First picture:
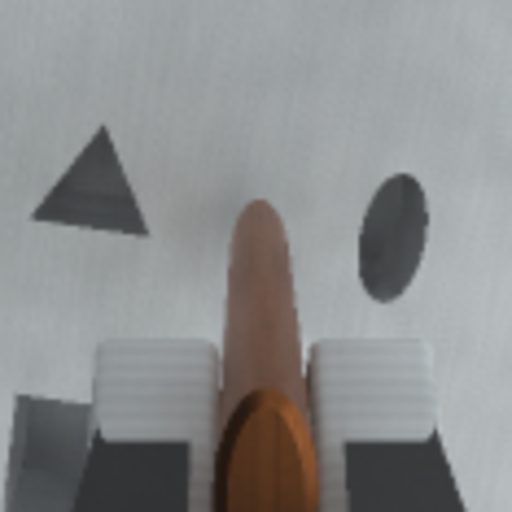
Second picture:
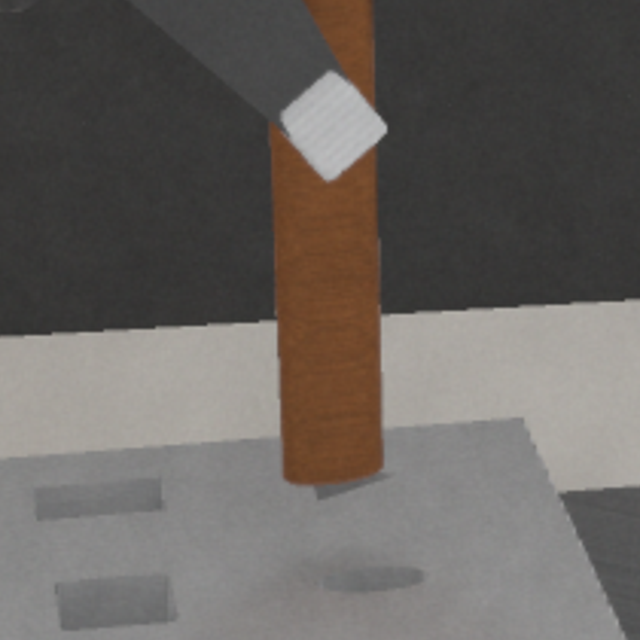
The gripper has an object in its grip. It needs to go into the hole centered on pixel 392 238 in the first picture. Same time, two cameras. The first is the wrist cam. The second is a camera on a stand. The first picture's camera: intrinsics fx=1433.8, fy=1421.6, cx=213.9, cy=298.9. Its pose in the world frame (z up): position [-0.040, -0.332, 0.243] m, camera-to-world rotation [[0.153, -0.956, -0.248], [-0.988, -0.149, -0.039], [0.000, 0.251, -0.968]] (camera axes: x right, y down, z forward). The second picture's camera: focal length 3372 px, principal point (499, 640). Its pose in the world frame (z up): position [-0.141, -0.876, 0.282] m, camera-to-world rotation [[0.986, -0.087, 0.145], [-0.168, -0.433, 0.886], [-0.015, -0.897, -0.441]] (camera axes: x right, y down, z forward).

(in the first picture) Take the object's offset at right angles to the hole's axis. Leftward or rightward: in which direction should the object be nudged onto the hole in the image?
Rightward
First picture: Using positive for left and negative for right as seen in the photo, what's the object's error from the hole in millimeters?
+19.5 mm
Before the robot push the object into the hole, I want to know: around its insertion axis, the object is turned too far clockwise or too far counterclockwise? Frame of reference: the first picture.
Too far counterclockwise
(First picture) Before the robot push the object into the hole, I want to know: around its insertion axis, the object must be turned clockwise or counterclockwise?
Clockwise
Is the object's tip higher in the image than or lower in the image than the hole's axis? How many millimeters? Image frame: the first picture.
lower, 0.9 mm
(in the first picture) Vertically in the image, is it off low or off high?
Low
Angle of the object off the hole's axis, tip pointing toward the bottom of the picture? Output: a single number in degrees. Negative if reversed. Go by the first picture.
0.9
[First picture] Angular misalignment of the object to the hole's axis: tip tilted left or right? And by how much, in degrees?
right, 1.4°
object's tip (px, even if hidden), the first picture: (259, 262)
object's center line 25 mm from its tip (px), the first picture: (260, 305)
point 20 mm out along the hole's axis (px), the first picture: (411, 270)
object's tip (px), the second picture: (333, 477)
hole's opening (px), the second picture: (373, 579)
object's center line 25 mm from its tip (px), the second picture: (329, 340)
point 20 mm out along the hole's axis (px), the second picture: (369, 470)
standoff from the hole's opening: 10.9 mm
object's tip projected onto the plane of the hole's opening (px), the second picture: (335, 535)
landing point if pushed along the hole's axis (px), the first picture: (257, 245)
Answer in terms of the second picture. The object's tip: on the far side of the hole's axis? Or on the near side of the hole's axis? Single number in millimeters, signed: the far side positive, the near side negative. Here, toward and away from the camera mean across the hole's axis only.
18.6
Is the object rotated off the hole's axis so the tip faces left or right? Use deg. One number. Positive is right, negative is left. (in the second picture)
-0.5
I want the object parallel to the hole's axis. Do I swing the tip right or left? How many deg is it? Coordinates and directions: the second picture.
right, 0.5°
